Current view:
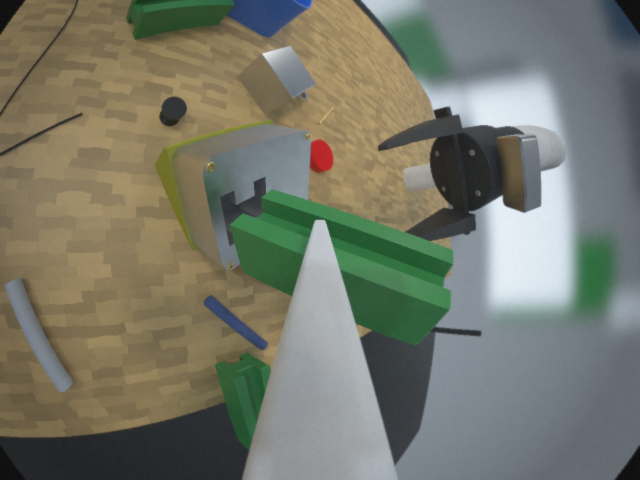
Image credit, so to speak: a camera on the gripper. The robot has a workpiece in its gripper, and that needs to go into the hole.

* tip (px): (254, 230)
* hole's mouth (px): (246, 211)
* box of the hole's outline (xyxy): [221, 178, 267, 244]
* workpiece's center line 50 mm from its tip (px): (329, 259)
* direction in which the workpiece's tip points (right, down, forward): [-0.90, -0.33, 0.28]
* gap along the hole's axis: 22 mm
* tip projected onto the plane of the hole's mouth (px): (233, 218)

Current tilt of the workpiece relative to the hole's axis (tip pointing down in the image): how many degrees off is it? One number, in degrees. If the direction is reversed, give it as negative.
6

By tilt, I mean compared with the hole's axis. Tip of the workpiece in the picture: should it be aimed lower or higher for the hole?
higher

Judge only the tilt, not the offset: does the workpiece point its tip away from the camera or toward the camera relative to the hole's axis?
toward

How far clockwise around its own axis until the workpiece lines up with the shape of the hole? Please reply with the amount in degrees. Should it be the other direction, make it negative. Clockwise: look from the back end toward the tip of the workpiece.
5

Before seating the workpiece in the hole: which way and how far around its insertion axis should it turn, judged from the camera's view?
clockwise 5°

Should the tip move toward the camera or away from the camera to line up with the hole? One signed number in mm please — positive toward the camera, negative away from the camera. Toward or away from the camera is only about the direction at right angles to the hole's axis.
-9

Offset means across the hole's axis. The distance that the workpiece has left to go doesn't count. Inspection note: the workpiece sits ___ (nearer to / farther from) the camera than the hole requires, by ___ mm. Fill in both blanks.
Nearer to, 9 mm

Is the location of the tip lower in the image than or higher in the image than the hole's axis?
lower

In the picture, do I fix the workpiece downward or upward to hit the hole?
Fix it upward in the picture.
